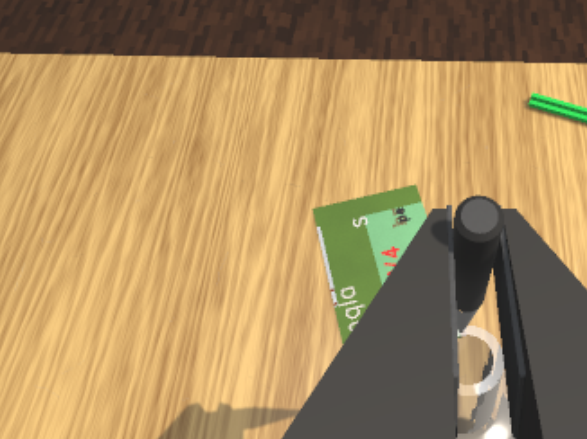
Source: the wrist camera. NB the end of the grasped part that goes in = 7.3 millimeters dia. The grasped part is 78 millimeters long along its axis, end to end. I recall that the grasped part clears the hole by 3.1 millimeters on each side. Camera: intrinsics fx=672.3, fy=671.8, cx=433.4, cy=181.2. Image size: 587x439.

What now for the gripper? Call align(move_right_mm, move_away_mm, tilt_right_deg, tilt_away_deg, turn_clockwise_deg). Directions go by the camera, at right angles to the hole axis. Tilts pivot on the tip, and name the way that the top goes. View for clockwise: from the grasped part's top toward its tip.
align(2.5, -4.3, -1, 11, 0)
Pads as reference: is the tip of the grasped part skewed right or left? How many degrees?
0°
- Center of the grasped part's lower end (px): [461, 330]
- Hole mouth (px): [467, 359]
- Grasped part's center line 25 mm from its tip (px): [465, 305]
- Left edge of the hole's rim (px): [441, 356]
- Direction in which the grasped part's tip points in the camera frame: [0.00, 0.42, 0.91]
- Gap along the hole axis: 8.4 mm
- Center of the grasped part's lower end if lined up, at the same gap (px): [469, 347]
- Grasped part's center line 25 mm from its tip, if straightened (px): [464, 285]
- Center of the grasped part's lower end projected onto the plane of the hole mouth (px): [459, 342]
